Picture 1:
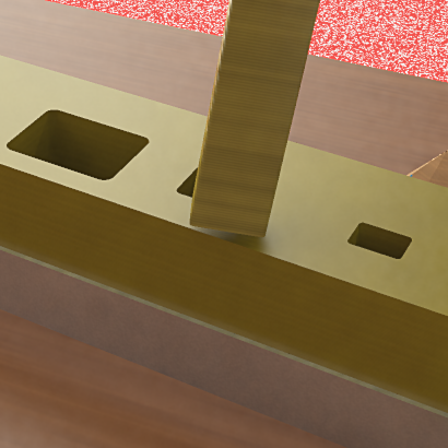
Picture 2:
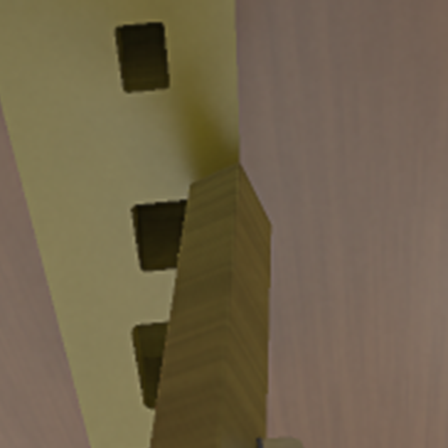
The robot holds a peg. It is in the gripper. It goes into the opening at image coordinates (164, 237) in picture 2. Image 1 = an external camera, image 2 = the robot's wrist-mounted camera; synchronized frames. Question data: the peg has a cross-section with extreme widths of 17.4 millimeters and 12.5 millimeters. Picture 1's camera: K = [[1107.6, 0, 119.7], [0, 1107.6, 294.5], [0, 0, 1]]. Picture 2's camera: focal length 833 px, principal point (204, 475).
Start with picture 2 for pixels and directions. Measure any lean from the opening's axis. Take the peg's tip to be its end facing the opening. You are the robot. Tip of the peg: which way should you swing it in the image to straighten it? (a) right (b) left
b

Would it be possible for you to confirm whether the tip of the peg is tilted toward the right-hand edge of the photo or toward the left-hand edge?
It is tilted toward the right-hand edge.

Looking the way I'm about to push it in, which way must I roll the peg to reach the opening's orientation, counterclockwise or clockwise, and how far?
Clockwise, 23°.

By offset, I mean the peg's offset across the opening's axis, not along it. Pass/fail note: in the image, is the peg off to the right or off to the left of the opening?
Off to the right

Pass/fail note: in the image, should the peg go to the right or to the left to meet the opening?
To the left

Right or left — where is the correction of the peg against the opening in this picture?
Left

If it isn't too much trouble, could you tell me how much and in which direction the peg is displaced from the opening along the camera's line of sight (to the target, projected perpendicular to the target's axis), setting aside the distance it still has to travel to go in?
8.5 mm toward the camera

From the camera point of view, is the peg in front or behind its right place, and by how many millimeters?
In front, 8.5 mm

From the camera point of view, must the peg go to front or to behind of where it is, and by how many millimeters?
To behind, 8.5 mm

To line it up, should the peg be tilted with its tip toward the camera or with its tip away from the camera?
Tilt it 3° with its tip toward the camera.

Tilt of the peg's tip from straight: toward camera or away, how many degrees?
Away, 3°
